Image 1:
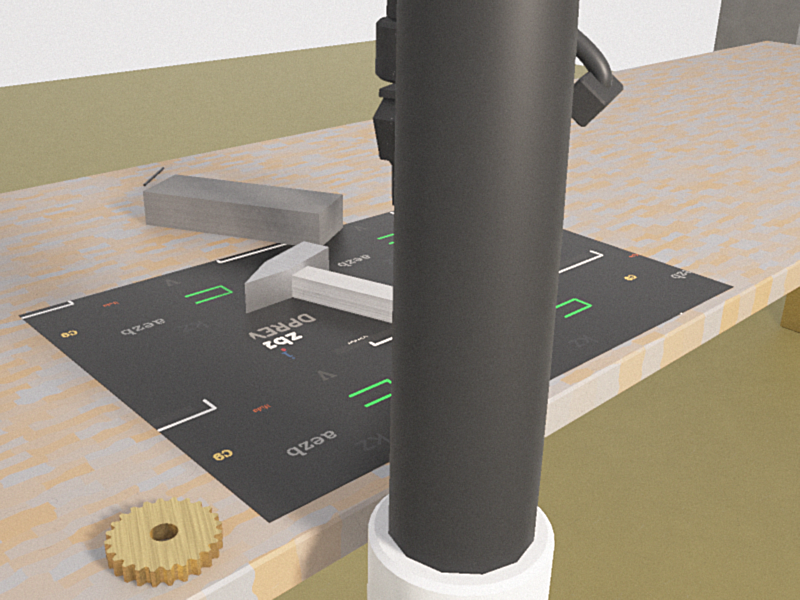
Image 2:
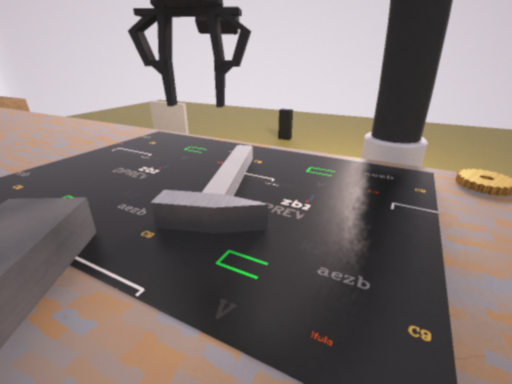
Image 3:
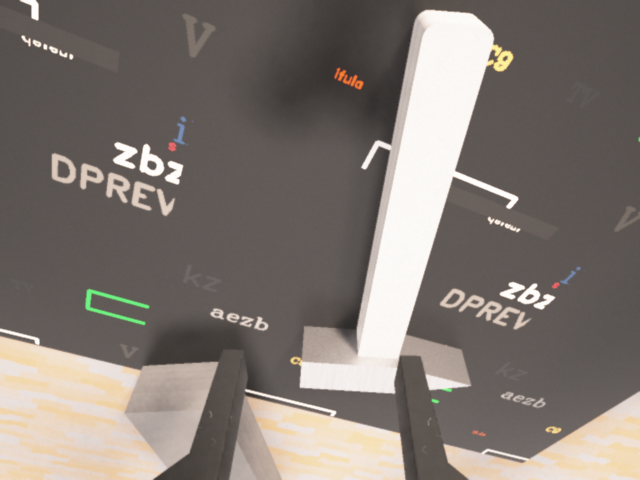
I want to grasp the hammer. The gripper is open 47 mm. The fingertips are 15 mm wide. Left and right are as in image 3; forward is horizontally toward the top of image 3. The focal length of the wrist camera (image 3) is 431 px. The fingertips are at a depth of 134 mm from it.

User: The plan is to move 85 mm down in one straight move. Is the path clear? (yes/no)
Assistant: no

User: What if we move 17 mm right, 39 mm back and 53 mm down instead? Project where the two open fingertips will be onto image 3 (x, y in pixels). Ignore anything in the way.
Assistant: (309, 317) and (411, 320)

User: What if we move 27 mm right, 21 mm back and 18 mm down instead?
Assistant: (332, 359) and (458, 363)

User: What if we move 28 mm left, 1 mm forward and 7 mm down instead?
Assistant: (162, 341) and (307, 346)

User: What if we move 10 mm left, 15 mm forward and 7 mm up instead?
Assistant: (198, 353) and (368, 358)

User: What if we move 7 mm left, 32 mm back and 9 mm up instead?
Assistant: (233, 441) and (369, 446)

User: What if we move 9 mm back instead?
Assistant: (248, 381) and (393, 386)

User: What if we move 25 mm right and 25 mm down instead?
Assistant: (328, 306) and (460, 310)
